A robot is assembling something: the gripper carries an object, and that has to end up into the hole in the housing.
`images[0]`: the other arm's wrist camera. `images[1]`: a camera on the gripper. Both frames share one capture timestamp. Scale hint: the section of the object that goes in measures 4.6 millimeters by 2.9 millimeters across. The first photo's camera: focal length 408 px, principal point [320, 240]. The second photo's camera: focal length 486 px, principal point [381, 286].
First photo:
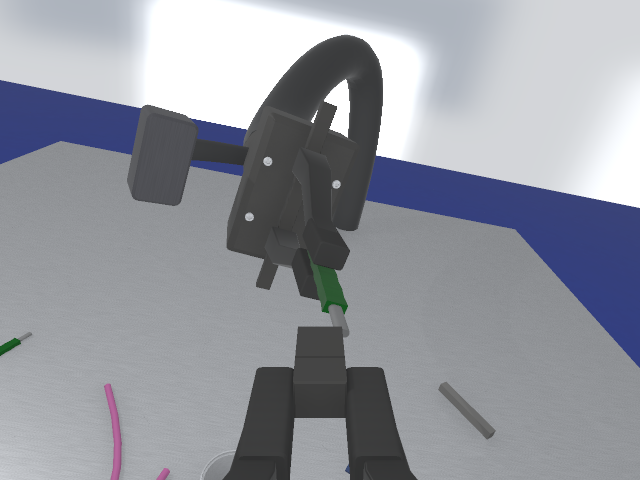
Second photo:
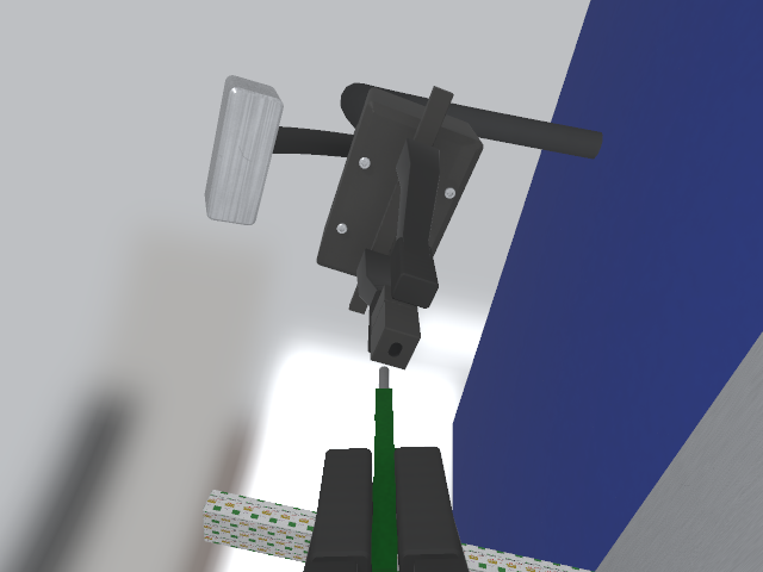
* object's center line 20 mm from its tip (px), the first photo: [331, 298]
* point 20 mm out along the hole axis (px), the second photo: [397, 399]
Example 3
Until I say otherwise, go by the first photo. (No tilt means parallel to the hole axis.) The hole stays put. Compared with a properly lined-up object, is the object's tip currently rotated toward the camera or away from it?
The tip is rotated 3° away from the camera.
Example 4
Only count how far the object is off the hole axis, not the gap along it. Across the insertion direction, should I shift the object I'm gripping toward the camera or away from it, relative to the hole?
I should shift it away from the camera.
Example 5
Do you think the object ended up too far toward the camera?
Yes
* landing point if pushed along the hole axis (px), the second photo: [384, 366]
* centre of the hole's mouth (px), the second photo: [395, 349]
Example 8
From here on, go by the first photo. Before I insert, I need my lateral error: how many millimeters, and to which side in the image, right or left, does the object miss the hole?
7 mm, right
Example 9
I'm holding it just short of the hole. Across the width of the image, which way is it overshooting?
To the right.
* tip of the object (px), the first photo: [342, 333]
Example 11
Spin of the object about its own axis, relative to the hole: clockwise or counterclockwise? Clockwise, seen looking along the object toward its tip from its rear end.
counterclockwise
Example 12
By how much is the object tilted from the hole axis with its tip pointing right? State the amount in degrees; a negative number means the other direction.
7
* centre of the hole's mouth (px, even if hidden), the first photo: [320, 341]
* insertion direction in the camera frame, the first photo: [0.00, 0.34, -0.94]
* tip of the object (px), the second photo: [384, 372]
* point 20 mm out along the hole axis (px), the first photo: [320, 307]
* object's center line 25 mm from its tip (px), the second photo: [384, 430]
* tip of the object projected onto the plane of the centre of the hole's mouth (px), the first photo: [342, 338]
